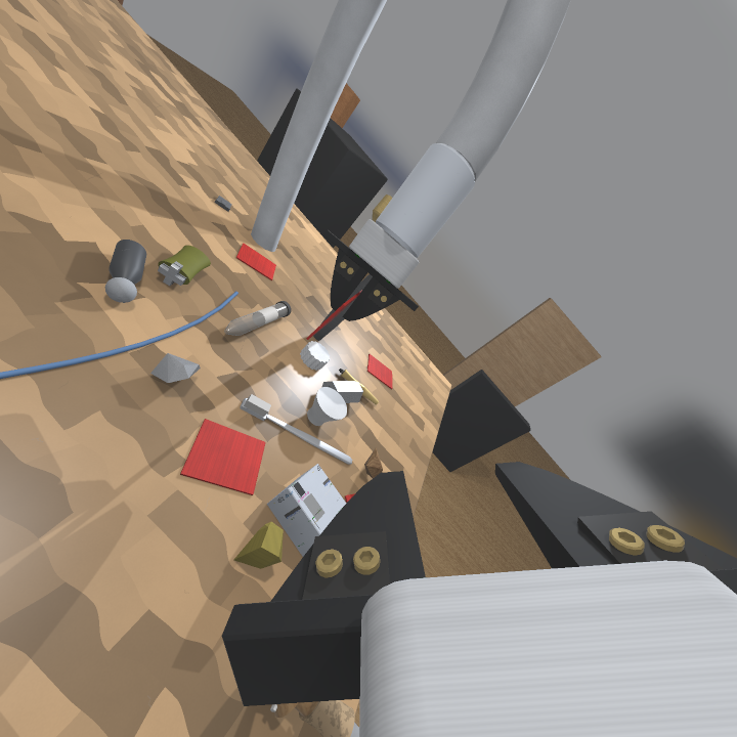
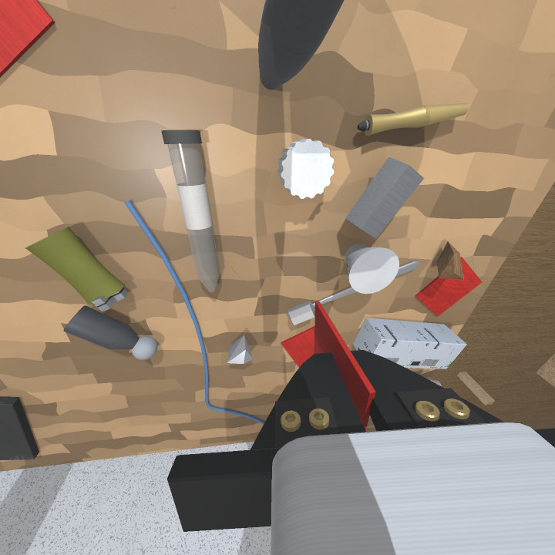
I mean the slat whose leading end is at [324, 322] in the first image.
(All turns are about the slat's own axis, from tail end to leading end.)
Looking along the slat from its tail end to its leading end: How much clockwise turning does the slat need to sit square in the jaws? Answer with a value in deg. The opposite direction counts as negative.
11

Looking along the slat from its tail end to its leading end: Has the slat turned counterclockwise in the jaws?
yes

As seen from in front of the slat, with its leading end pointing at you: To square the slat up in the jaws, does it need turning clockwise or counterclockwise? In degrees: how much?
counterclockwise, 11°

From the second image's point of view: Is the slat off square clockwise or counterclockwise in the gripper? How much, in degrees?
counterclockwise, 11°
